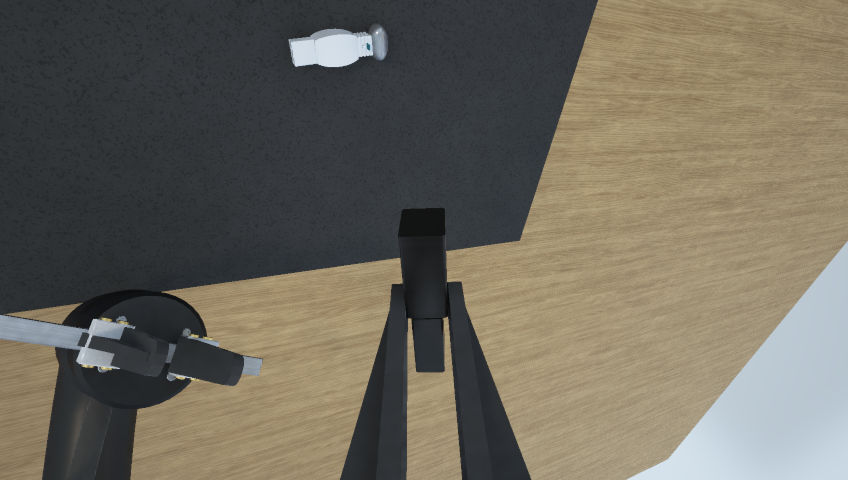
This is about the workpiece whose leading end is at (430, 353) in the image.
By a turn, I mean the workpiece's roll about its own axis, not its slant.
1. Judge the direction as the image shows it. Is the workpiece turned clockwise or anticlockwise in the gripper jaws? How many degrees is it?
Clockwise, 3 deg
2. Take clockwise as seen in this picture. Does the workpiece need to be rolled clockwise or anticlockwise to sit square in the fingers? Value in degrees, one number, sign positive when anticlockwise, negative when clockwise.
3
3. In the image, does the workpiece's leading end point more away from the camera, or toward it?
Away
